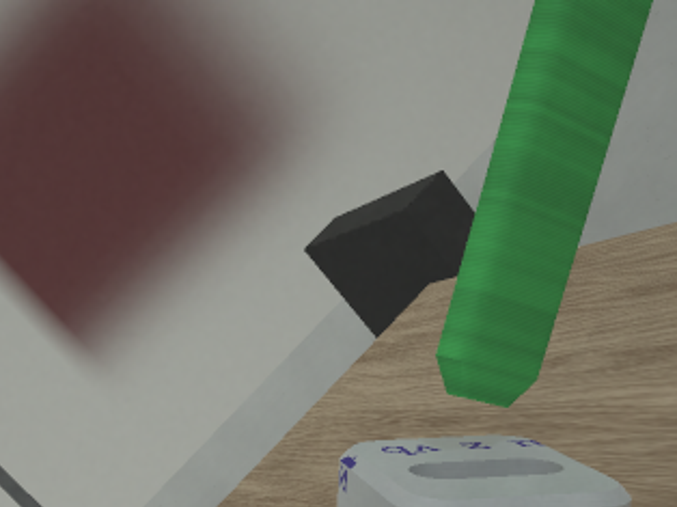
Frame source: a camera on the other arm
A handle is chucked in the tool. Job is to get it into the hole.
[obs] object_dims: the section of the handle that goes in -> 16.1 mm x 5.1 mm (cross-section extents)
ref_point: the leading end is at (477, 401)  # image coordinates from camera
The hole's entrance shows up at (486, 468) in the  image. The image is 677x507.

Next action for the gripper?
Swing the handle's rear end 11° left and 11° closer to the camera, pivoting on its leading end. Turn it 25° clockwise, as seen from its rear end. Move the handle 1.7 mm right and 3.1 mm closer to the camera. Then push it straight in.
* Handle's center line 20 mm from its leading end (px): (527, 230)
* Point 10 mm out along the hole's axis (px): (494, 385)

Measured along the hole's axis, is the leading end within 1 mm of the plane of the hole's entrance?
No
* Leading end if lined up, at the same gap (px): (492, 406)
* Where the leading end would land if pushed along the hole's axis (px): (472, 461)
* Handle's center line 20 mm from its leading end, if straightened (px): (493, 226)
